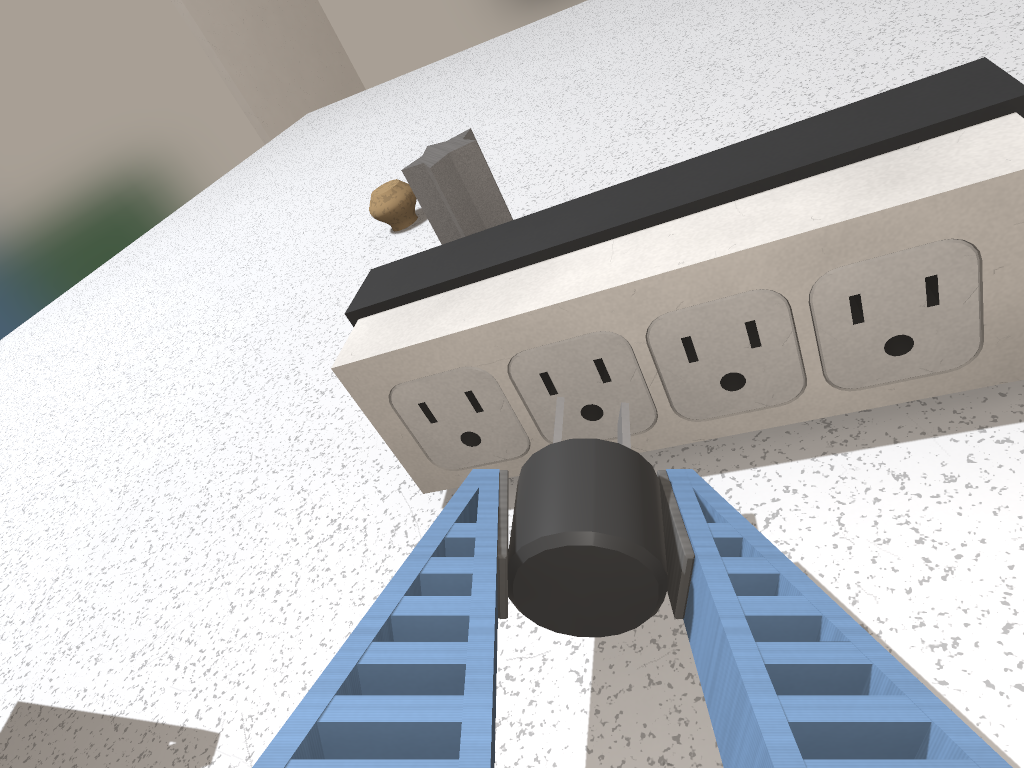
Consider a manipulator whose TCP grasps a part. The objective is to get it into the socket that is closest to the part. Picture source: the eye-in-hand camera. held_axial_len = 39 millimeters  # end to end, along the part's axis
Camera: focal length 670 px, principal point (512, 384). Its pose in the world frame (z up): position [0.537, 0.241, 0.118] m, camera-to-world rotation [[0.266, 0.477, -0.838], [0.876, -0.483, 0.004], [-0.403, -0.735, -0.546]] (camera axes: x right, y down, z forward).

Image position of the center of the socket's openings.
(583, 394)
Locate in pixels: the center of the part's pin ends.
(588, 429)
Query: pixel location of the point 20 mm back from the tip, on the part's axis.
(586, 503)
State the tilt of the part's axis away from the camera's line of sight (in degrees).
43
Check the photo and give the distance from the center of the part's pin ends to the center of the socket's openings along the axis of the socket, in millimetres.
14
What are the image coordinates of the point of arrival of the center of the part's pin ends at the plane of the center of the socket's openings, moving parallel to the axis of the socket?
(592, 384)
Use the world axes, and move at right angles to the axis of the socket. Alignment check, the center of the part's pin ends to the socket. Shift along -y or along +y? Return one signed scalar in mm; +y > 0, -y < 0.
-3
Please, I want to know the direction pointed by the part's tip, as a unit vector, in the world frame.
[-0.92, 0.40, 0.00]
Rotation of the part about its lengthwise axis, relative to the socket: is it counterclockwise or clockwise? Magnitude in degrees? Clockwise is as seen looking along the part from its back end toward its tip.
25° clockwise
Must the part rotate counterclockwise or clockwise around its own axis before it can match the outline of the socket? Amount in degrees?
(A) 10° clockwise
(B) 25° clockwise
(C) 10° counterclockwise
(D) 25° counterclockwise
D
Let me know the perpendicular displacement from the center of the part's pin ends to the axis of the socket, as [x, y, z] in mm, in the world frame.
[-1.3, -2.7, -2.2]
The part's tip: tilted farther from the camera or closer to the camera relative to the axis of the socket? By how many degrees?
1° farther
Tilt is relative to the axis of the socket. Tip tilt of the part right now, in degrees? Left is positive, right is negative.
+2°
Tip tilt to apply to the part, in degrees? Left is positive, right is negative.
-2°
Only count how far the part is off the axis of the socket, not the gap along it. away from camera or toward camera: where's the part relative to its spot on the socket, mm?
toward camera, 3 mm
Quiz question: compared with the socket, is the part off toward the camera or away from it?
Toward it
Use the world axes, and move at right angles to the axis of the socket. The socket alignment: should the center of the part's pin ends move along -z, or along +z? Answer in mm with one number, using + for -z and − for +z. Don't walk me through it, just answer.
2
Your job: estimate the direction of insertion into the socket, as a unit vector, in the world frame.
[-0.90, 0.44, 0.00]
